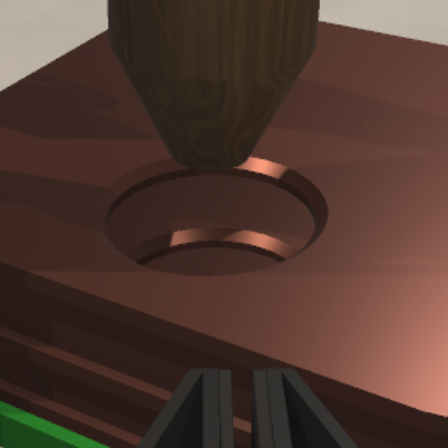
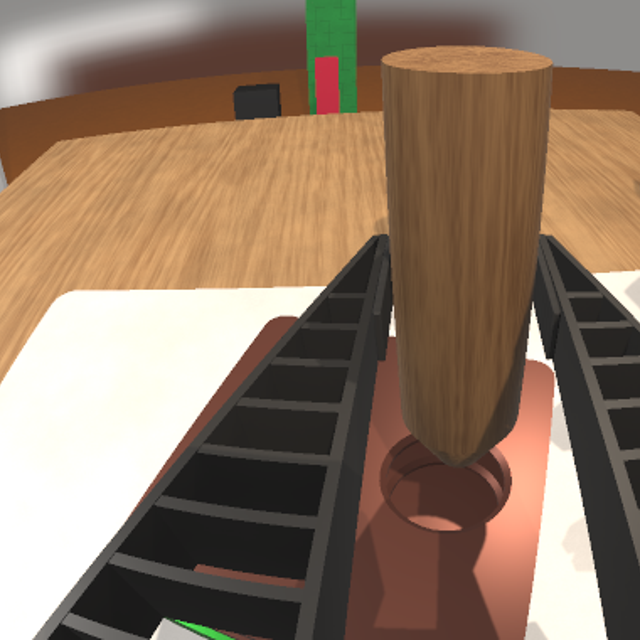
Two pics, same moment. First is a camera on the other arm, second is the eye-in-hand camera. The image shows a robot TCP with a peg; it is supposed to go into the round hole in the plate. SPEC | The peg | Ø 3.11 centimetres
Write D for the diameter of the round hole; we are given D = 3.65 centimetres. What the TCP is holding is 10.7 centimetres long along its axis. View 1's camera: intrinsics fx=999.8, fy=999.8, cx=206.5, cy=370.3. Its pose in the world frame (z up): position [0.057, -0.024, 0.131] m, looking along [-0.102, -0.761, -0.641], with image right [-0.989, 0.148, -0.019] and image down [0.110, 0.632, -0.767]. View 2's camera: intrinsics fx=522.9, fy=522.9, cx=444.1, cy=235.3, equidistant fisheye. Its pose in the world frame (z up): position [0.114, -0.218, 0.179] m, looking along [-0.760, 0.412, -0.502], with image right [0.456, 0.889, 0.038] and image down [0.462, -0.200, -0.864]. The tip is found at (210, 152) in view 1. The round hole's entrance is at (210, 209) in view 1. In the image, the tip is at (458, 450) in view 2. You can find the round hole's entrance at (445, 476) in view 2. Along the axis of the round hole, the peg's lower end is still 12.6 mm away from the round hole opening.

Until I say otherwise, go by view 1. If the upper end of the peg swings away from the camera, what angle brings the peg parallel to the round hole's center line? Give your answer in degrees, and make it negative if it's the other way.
-1.6
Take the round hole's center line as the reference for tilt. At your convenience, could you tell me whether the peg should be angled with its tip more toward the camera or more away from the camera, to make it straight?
Away
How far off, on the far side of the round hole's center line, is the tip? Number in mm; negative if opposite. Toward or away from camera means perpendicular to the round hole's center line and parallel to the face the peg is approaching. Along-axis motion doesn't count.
-3.5
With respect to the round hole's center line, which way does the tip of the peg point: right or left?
left
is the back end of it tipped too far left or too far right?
right
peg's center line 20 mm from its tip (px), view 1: (212, 29)
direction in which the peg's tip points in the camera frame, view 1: [-0.02, 0.78, 0.62]
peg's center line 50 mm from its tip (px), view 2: (462, 314)
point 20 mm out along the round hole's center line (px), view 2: (448, 438)
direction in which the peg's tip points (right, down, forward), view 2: [0.00, 0.88, 0.48]
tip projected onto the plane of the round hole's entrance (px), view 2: (456, 473)
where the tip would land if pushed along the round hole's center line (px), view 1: (211, 220)
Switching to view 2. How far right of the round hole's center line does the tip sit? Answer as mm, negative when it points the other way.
3.1
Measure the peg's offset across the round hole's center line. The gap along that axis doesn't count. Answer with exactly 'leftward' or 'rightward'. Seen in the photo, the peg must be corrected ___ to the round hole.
leftward
